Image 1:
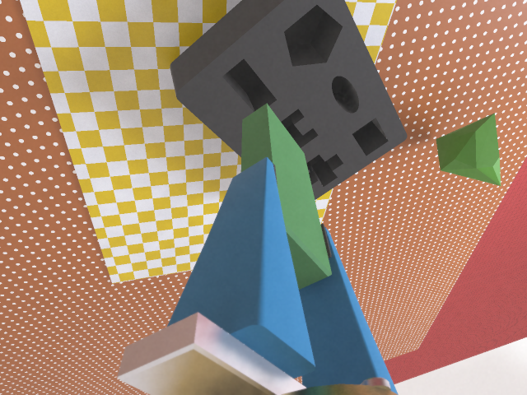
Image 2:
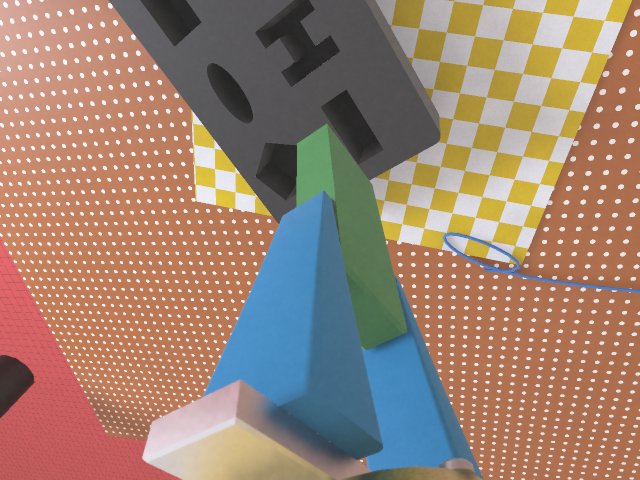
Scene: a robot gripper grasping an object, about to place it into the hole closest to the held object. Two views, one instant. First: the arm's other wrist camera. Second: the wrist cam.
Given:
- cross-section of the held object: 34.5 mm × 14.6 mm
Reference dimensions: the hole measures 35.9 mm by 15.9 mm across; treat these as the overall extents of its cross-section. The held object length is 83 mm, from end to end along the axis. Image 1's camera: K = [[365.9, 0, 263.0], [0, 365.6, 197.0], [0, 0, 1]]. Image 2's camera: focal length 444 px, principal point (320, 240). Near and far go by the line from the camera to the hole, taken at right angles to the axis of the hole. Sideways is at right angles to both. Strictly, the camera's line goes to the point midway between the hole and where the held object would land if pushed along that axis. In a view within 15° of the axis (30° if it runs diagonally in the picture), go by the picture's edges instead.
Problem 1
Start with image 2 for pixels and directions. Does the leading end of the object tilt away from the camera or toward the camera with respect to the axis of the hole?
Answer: toward
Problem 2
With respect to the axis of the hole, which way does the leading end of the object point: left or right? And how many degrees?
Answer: left, 16°
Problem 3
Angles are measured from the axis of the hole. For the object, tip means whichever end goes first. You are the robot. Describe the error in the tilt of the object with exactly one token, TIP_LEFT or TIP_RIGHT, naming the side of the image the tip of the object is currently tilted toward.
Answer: TIP_LEFT
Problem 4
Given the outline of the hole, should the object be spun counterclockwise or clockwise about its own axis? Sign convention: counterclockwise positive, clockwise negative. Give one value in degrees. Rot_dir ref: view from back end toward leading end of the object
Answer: 1
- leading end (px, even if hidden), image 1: (274, 136)
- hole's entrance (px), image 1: (250, 88)
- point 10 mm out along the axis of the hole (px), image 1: (255, 97)
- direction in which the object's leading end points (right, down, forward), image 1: [-0.03, -0.62, 0.78]
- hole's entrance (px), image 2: (352, 128)
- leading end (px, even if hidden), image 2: (335, 163)
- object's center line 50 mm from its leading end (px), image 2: (345, 236)
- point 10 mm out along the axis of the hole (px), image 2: (349, 134)
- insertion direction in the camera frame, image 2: [0.21, -0.50, 0.84]
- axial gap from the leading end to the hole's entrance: 49 mm
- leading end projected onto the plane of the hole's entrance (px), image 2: (352, 129)
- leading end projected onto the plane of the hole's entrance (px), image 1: (250, 88)
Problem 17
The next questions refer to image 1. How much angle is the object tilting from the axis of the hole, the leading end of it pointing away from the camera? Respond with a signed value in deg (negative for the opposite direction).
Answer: 13
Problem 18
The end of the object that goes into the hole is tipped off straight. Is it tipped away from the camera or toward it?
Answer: away
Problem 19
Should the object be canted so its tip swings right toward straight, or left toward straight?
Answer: Left
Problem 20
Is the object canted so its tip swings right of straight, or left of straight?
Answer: Right
